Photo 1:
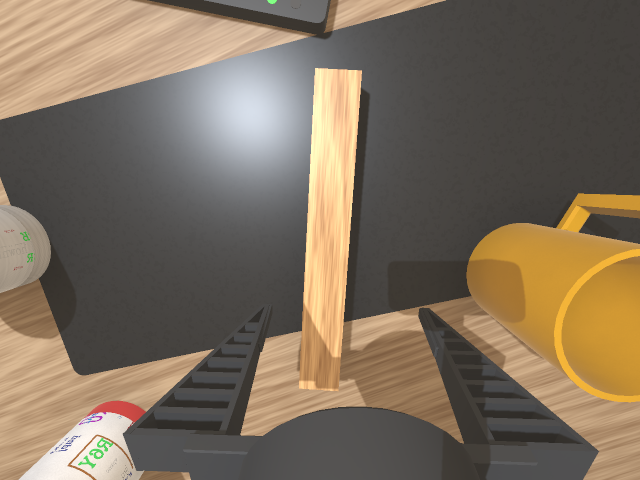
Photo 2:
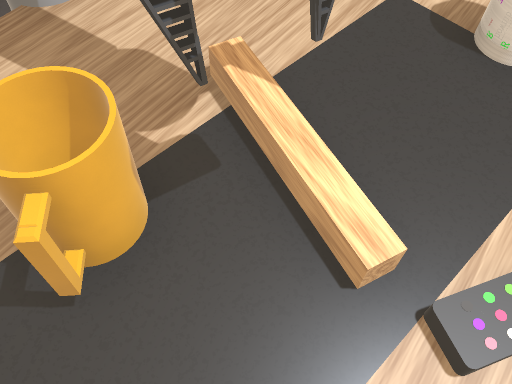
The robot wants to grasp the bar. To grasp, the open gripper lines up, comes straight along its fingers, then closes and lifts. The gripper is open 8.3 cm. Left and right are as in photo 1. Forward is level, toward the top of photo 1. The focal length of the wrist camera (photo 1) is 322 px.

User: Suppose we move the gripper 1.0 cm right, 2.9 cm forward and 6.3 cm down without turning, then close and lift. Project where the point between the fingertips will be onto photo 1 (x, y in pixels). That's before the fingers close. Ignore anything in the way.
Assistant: [355, 241]

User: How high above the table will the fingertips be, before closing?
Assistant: 1.7 cm

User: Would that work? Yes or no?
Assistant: Yes

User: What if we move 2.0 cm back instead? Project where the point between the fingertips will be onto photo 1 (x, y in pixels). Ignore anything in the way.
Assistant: [344, 342]

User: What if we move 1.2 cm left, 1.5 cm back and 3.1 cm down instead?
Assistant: [324, 313]

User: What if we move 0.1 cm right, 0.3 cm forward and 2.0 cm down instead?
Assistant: [345, 293]

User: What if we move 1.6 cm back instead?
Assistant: [344, 335]
